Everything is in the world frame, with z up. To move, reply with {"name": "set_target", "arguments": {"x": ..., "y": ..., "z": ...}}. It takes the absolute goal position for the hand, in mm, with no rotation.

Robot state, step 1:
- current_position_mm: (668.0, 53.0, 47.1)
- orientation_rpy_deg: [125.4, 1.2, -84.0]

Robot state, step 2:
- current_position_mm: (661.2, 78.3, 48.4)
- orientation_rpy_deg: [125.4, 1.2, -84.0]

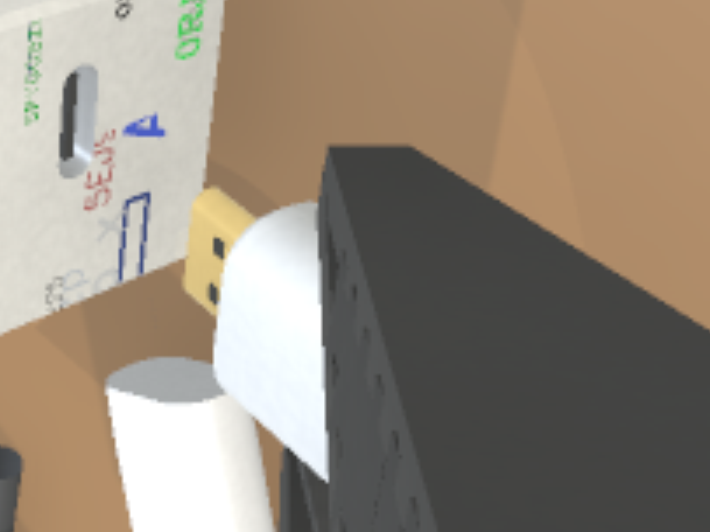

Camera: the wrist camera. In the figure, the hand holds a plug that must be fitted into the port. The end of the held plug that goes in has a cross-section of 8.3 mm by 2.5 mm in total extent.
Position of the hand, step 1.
(668.0, 53.0, 47.1)
